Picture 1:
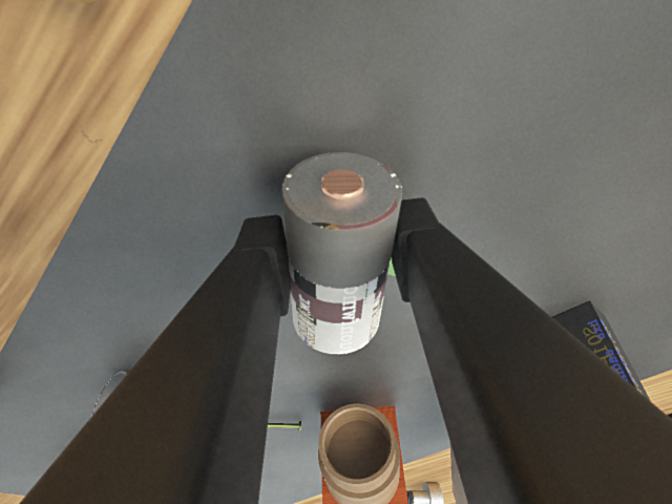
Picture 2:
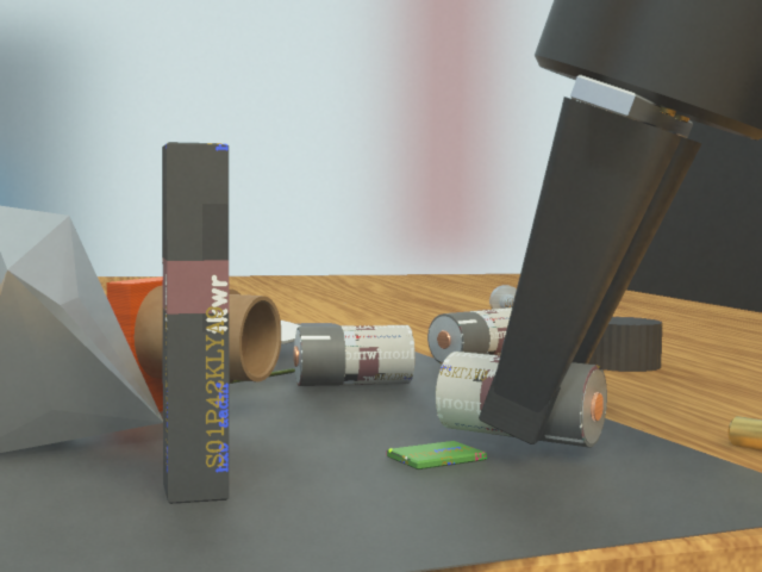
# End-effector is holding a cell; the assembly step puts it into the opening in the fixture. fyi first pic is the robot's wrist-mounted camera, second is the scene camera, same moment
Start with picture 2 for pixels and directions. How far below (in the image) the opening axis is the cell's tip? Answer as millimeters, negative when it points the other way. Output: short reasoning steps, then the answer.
Tip at [452, 389], opening at [261, 338]
Gap along the axis ≈ 73.5 mm
Pushed straight in, it lands at [261, 373]
Its miss has a component of 34.7 px down in the image
Scale that way ≈ 2.75 px/mm
Offset = 34.7 / 2.75 = 12.6 mm
=> +12.6
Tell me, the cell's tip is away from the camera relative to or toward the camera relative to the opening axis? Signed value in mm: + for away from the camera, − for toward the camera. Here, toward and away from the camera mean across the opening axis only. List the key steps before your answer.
Picture 2: tip at [452, 389], opening at [261, 338]
Picture 1: tip at [336, 315], opening at [356, 441]
Let g be the gap along the axis, d the offset away from picture 2's camera, and s the offset downward in picture 2
s ≈ 12.6 mm
In picture 2 it looks 65.4 mm out along the axis: 0.87 g + 0.49 d - 0.01 s = 65.4
In picture 1 it looks 1.0 mm across the axis (right is positive): -0.96 d + 0.29 s = 1.0
Solving: g = 73.8 mm, d = 2.8 mm
=> +2.8
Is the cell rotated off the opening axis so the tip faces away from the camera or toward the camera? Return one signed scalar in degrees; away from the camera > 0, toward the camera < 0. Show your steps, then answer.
If it were straight, the cell would be seen about 72° from end-on
It's seen about 65° from end-on
Its rear end leans 72 - 65 = 7° toward the camera, so its tip points away from the camera
=> +7
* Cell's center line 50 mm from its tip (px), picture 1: [342, 186]
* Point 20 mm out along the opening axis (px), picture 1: [353, 423]
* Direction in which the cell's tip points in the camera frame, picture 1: [-0.03, 0.67, 0.74]
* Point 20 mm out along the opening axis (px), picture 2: [310, 342]
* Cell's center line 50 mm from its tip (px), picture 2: [595, 406]
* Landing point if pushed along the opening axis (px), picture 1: [353, 410]
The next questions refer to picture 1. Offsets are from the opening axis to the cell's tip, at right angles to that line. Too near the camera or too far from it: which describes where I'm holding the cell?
Too far from it.
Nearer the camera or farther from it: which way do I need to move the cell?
Nearer the camera.
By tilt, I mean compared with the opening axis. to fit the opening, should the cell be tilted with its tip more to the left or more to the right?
right
